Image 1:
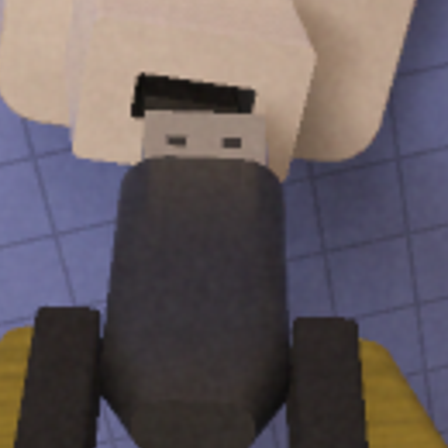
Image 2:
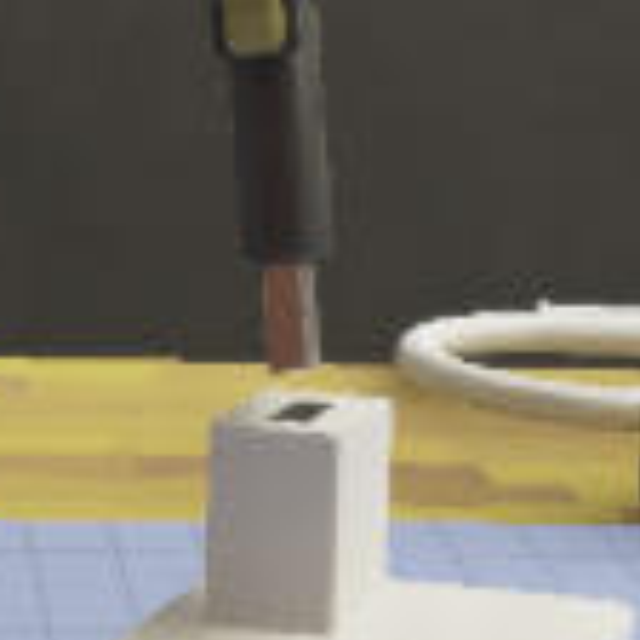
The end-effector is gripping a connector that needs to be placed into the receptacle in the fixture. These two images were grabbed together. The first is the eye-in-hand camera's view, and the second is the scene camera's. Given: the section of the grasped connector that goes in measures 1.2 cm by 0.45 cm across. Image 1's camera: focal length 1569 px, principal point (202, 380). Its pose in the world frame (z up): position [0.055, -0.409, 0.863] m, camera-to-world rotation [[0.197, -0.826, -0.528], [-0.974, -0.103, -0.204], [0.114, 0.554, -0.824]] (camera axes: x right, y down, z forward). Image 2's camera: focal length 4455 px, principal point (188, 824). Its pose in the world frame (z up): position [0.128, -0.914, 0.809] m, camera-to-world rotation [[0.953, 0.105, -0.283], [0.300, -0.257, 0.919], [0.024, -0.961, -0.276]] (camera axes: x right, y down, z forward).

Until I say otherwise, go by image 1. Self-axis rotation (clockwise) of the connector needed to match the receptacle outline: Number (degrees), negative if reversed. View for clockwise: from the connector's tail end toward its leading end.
10

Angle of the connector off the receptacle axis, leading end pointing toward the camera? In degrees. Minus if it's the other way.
4

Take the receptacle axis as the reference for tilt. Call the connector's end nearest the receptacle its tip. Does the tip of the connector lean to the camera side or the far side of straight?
It leans to the camera side, by 4°.
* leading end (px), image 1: (204, 130)
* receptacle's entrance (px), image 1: (193, 103)
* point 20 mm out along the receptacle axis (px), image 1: (217, 192)
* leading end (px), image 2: (294, 370)
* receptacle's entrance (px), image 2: (301, 411)
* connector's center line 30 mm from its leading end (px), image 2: (275, 98)
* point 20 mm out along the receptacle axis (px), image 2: (307, 232)
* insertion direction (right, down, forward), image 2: [-0.02, 0.96, 0.28]
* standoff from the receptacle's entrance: 5 mm
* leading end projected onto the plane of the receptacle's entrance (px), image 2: (293, 412)
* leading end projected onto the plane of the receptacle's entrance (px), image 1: (199, 111)
